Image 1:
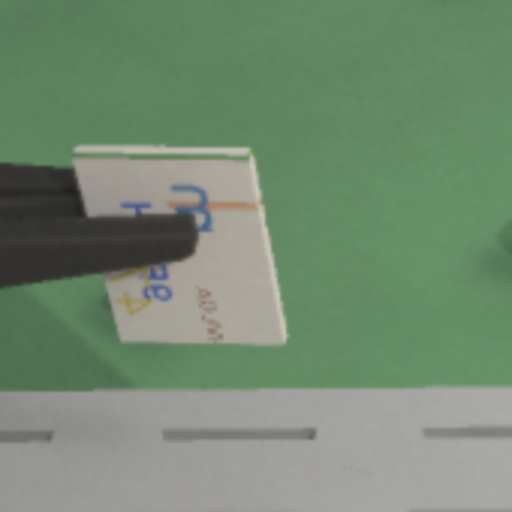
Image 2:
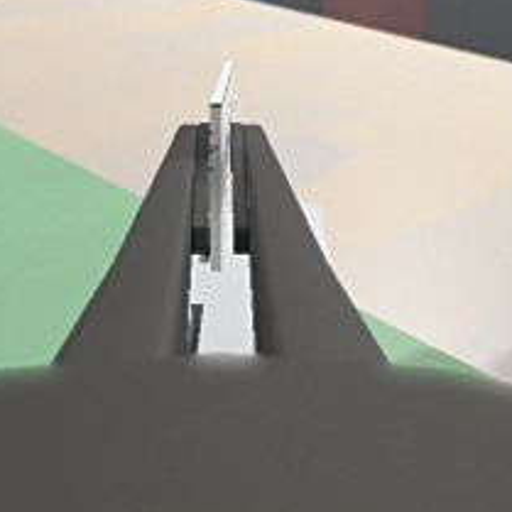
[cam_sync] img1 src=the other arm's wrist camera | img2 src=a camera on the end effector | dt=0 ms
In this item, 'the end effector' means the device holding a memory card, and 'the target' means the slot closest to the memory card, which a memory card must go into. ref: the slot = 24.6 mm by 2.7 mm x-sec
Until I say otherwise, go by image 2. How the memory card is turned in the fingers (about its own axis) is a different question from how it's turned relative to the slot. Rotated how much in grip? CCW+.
-5.7°
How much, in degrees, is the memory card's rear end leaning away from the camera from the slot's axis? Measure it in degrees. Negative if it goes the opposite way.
0.0
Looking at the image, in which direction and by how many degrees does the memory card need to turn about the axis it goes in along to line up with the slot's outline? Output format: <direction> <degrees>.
counterclockwise 2.6
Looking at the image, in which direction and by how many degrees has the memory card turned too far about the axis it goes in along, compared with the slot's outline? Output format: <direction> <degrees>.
clockwise 2.6
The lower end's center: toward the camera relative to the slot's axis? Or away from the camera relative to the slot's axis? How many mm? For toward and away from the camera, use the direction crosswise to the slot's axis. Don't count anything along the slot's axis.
toward, 0.1 mm
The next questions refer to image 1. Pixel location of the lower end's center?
x=204, y=339
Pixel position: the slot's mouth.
x=237, y=434
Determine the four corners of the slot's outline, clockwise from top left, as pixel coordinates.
x=160, y=429, x=317, y=428, x=314, y=439, x=156, y=440
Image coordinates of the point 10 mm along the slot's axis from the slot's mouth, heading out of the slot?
x=226, y=384
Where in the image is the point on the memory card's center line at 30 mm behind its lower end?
x=164, y=162
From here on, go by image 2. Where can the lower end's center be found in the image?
x=222, y=238
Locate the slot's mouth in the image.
x=192, y=339
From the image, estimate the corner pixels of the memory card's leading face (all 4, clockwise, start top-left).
x=223, y=209, x=233, y=209, x=222, y=272, x=210, y=271
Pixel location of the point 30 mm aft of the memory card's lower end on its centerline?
x=222, y=90
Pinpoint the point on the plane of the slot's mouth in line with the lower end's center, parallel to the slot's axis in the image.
x=222, y=339
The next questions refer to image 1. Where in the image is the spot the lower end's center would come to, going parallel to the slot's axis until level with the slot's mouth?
x=231, y=459
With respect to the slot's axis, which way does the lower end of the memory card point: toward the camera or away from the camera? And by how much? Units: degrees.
0.0 deg
